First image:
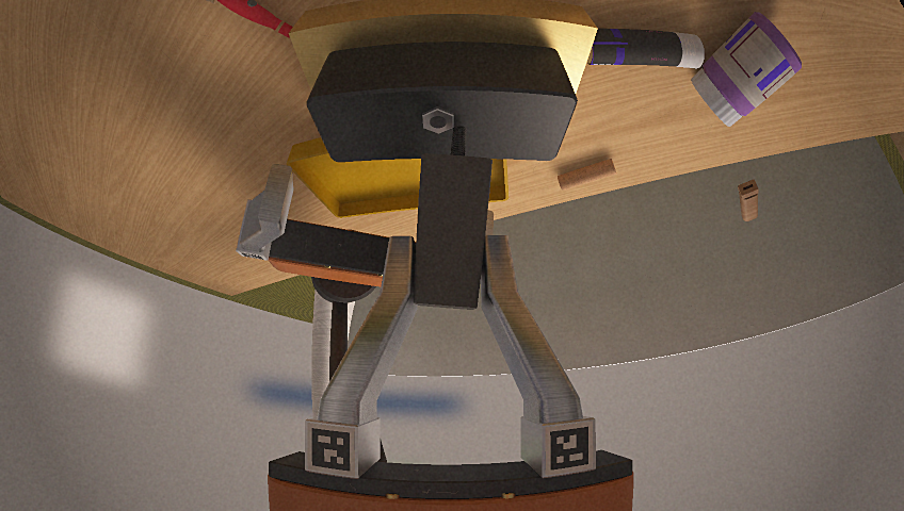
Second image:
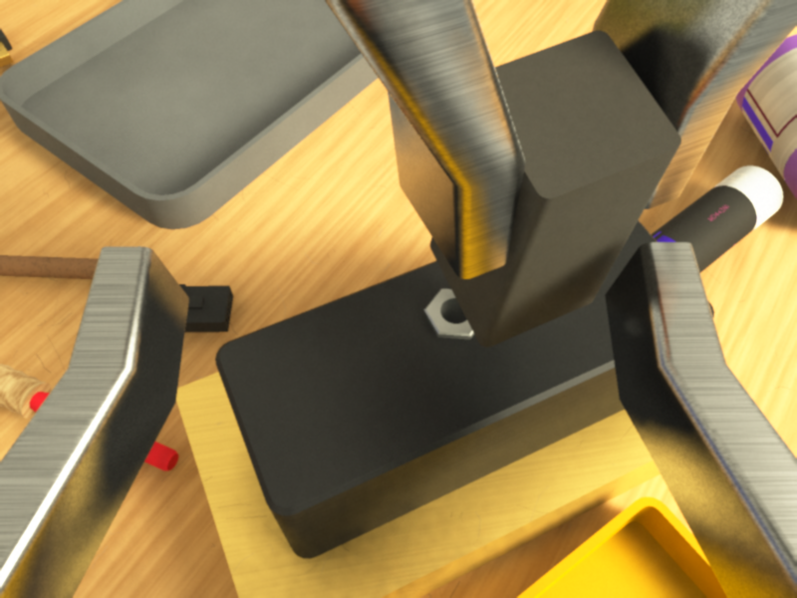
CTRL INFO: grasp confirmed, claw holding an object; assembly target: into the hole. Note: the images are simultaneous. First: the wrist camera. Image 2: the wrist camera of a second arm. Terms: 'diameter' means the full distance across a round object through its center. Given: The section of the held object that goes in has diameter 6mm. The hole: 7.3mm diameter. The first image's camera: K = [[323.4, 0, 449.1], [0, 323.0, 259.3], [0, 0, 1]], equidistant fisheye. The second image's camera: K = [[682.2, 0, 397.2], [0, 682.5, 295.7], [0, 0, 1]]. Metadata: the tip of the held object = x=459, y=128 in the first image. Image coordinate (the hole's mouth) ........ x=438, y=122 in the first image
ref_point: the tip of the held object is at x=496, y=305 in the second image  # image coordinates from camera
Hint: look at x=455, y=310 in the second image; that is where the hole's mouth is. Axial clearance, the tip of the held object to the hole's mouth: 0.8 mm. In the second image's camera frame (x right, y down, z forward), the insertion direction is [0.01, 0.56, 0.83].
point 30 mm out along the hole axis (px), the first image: x=436, y=178
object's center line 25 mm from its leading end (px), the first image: x=455, y=180
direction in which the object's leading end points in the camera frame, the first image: [0.08, -0.98, 0.18]
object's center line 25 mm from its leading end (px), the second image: x=514, y=261
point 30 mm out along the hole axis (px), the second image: x=464, y=229
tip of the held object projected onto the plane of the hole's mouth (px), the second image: x=496, y=307
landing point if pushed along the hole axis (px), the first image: x=459, y=127

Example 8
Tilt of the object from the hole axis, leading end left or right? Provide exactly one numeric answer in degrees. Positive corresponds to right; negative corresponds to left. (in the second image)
-3.2

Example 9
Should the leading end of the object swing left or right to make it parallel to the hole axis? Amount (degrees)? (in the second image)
3.2 degrees right

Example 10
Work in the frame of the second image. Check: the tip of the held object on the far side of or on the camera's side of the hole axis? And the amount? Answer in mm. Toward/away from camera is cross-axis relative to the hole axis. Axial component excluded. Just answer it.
2.8 mm to the far side

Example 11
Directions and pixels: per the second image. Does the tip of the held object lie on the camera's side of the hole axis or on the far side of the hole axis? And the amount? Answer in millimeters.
2.8 mm to the far side

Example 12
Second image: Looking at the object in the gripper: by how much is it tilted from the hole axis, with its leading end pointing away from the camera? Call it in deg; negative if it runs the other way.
11.8

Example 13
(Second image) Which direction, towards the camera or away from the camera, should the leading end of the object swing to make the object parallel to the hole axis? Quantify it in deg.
11.8 degrees towards

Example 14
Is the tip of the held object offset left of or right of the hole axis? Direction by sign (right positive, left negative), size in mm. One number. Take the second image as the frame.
9.3

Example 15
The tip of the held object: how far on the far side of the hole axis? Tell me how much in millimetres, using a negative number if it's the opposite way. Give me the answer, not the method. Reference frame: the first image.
3.1

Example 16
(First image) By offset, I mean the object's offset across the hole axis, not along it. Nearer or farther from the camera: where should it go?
nearer
